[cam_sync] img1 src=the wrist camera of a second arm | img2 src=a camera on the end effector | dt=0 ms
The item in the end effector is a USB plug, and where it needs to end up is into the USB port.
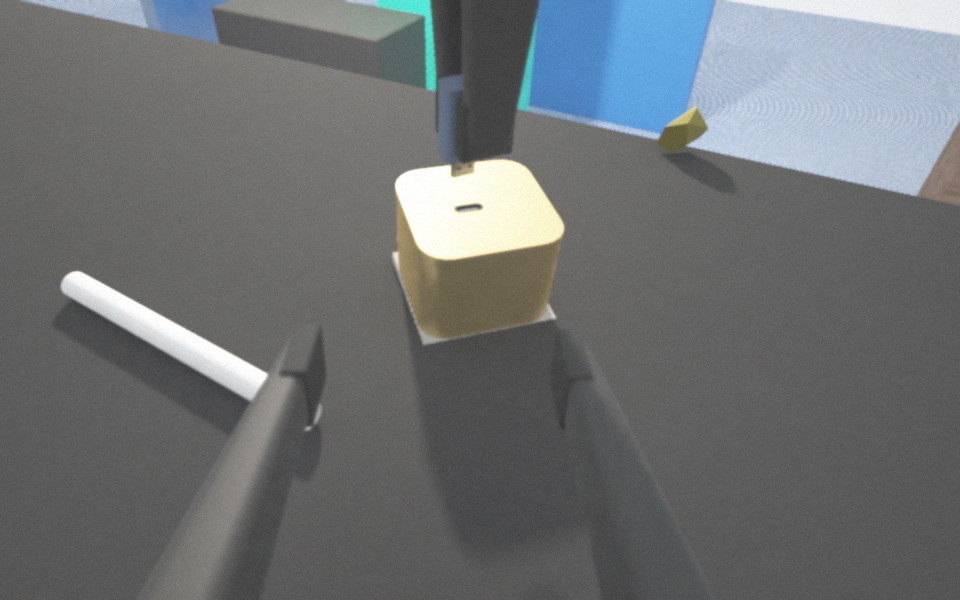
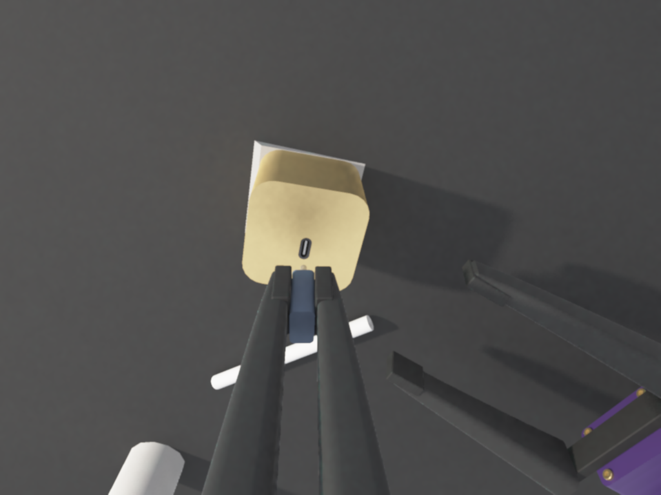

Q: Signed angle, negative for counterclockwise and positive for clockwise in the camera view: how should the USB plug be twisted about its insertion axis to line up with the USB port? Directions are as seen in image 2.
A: 8°
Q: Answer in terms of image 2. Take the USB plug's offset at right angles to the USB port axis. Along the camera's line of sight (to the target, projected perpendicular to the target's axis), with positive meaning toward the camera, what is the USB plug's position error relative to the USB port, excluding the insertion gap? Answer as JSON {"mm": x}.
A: {"mm": -2.9}
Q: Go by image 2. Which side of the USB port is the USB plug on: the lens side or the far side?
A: the far side
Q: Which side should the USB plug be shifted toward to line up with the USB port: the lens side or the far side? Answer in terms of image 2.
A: the lens side
